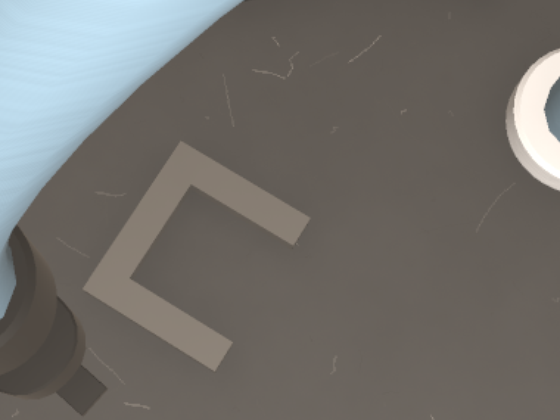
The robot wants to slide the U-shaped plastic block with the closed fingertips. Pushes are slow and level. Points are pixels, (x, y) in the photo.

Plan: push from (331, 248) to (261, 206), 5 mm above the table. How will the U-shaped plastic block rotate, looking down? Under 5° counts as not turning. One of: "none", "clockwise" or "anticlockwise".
anticlockwise

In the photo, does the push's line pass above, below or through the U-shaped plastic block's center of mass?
Above it

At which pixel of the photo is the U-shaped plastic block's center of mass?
(183, 247)

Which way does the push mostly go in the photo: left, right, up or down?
left
